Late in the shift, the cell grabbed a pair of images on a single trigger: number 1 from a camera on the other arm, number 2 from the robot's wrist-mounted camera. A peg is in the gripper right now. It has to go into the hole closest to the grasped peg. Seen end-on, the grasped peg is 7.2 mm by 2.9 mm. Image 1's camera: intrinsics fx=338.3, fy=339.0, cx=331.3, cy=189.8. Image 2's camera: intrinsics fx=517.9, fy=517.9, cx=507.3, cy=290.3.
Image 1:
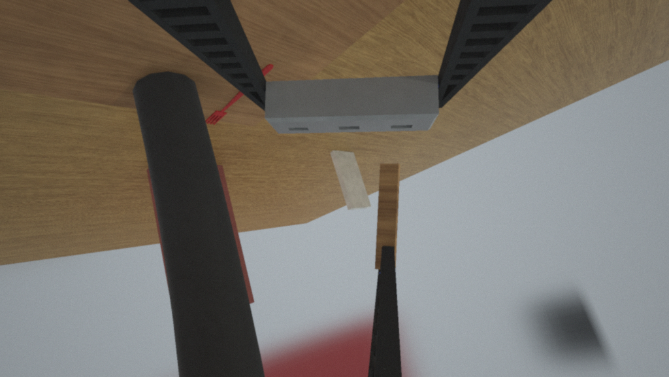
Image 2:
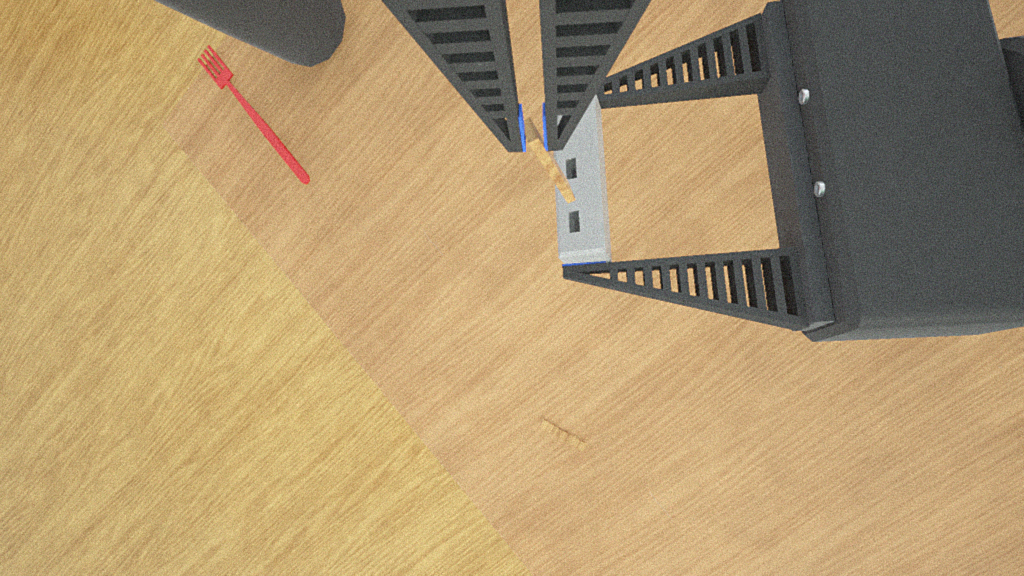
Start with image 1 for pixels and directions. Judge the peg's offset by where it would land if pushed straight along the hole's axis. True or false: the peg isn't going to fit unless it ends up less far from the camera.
False

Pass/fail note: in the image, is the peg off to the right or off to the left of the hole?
Off to the left

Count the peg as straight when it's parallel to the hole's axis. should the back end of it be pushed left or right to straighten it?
right
